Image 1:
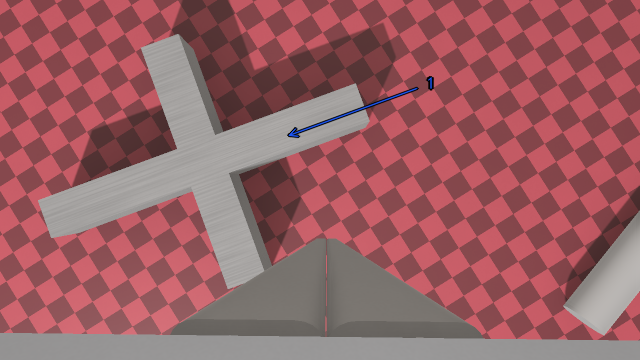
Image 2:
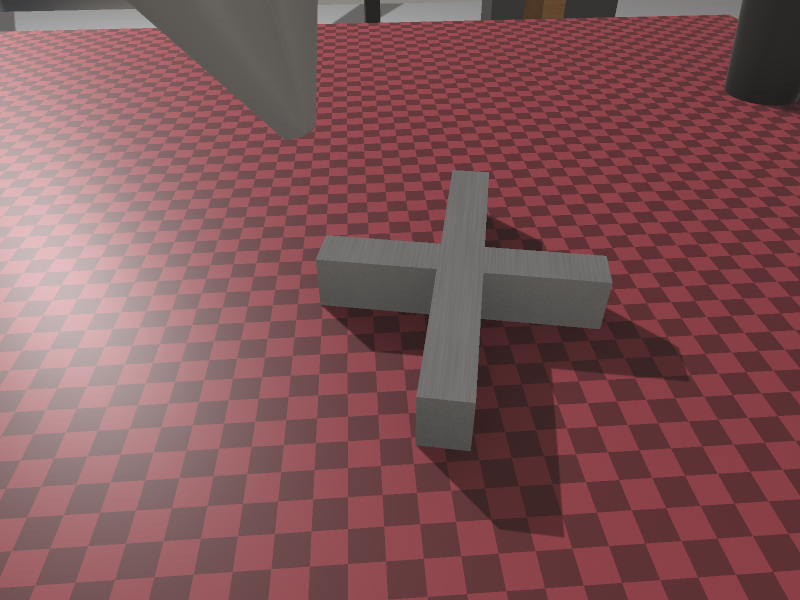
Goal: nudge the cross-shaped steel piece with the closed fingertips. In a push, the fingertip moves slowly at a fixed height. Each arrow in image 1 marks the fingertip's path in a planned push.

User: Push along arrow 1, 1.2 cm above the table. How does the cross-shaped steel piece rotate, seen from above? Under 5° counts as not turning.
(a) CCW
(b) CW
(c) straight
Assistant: c
